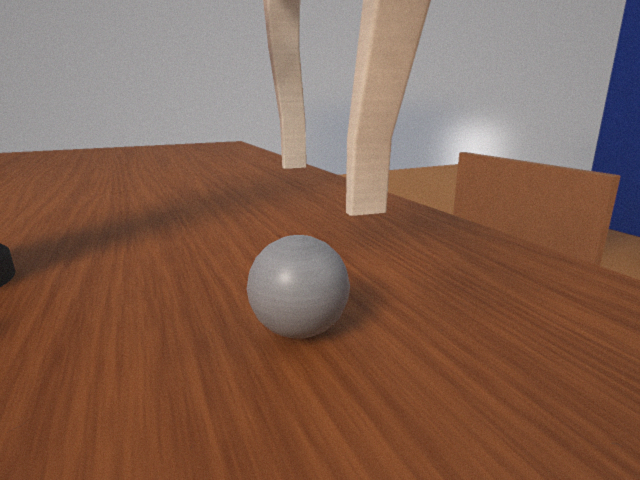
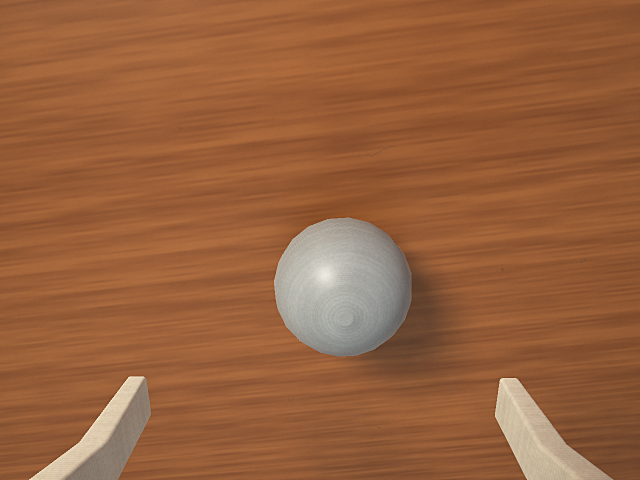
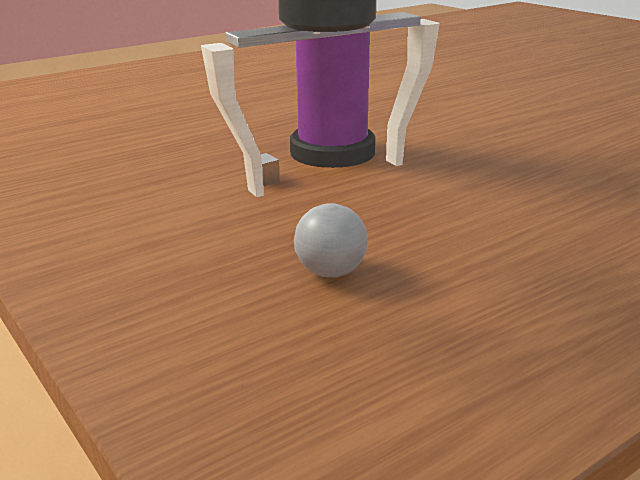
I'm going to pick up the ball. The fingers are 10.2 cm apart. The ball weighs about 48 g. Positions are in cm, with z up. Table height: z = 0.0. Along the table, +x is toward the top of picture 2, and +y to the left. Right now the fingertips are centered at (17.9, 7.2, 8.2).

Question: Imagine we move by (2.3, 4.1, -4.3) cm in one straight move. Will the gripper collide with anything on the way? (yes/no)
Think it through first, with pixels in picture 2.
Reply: Path of the gripper's tip: (322, 397) to (209, 268)
Height above the table: 8.2 cm to 3.8 cm
After 4.8 cm, a finger hits the ball at (382, 312).
Answer: yes

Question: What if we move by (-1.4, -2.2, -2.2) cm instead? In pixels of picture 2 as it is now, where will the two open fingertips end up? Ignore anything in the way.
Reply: (237, 390) and (533, 391)

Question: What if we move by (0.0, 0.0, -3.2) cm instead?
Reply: (179, 339) and (466, 341)

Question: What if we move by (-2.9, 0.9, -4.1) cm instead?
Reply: (170, 392) and (430, 394)

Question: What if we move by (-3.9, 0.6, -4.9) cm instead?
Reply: (184, 400) and (430, 401)

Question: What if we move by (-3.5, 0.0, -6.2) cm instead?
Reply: (206, 373) and (439, 374)

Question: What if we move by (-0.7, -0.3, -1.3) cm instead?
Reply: (175, 388) and (491, 389)

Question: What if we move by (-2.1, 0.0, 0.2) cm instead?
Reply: (154, 459) and (490, 461)
